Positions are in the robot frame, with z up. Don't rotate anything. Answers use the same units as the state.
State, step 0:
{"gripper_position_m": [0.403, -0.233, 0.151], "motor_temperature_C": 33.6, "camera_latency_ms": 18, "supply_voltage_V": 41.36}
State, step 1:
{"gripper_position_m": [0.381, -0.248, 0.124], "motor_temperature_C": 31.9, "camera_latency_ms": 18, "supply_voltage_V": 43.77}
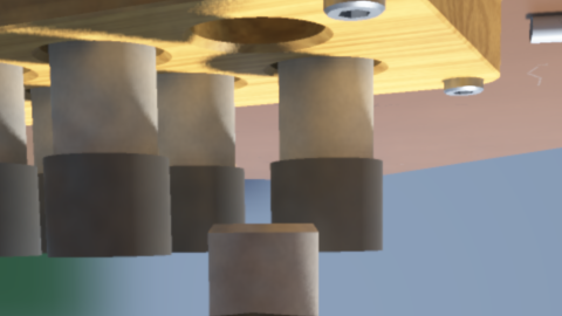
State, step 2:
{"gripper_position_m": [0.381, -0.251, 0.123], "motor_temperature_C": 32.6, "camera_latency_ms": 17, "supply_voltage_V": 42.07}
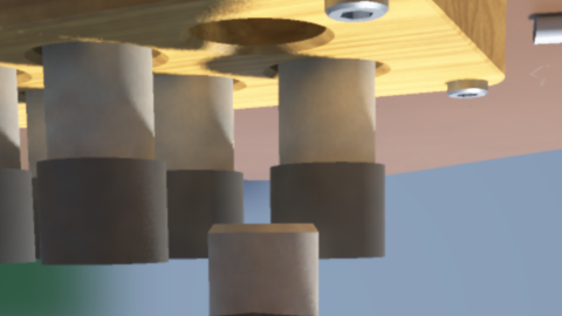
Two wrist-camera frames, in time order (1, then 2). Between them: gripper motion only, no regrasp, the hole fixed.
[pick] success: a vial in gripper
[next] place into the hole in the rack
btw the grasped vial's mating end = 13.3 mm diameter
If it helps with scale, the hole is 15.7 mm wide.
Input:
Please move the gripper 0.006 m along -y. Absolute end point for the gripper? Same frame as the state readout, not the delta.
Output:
[0.381, -0.257, 0.123]

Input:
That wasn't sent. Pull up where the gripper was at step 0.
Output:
[0.403, -0.233, 0.151]

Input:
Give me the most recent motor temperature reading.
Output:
32.6 C
